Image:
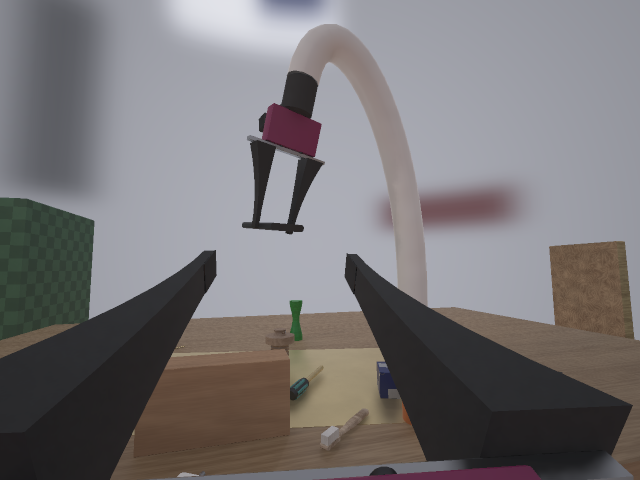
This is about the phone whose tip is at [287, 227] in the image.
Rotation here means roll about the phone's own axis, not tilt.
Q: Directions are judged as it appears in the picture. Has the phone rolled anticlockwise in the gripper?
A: yes
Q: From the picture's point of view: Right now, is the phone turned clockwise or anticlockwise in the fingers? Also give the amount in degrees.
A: 6.3° anticlockwise
